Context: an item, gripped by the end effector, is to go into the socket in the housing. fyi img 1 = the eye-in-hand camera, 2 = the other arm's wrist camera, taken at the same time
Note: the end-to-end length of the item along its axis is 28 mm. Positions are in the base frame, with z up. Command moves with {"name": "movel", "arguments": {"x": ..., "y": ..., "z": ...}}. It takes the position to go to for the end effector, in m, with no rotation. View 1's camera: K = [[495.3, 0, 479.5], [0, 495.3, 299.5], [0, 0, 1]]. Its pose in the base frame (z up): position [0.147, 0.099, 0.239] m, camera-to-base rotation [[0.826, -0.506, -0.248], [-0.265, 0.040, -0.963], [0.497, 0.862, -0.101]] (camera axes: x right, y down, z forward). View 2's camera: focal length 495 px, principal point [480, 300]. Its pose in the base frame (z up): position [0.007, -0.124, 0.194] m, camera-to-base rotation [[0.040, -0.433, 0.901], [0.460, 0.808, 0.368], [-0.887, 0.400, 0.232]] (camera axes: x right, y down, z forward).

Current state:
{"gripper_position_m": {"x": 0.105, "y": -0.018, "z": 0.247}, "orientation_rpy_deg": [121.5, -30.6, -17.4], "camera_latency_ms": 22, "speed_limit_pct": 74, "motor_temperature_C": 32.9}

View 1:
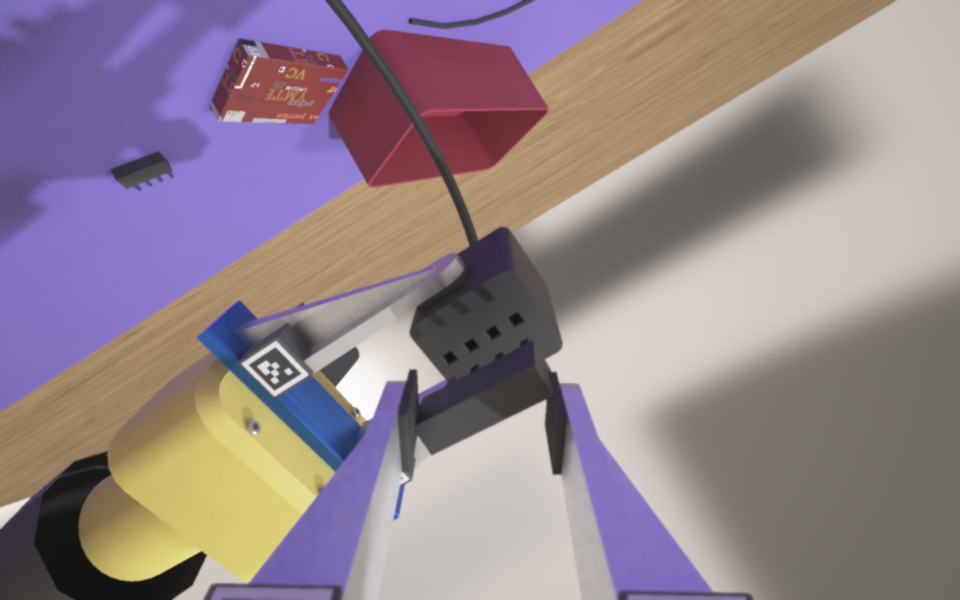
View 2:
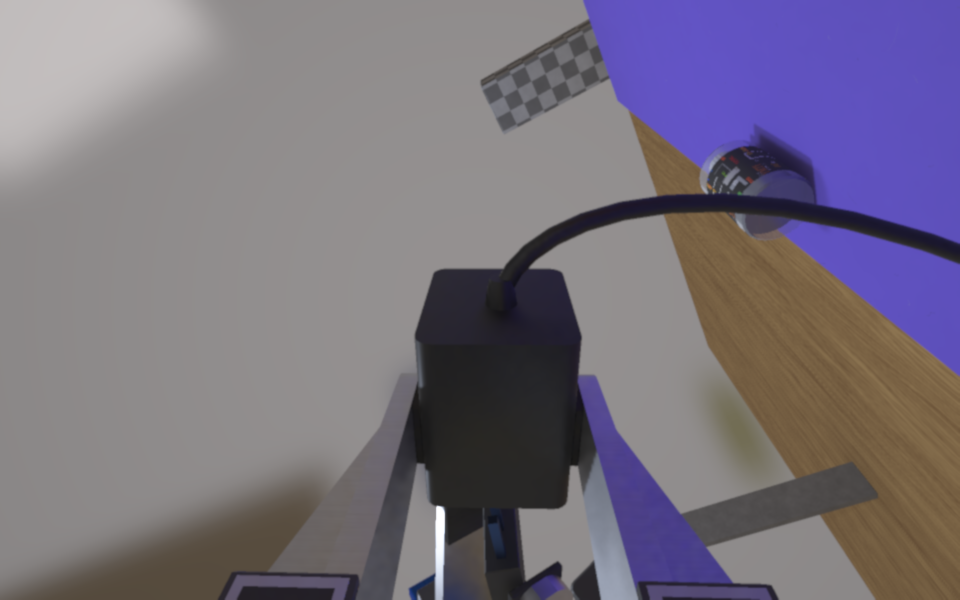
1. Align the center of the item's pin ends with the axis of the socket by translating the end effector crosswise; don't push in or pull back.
{"name": "movel", "arguments": {"x": 0.104, "y": -0.017, "z": 0.245}}

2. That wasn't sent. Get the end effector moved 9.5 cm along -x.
{"name": "movel", "arguments": {"x": 0.010, "y": -0.018, "z": 0.247}}
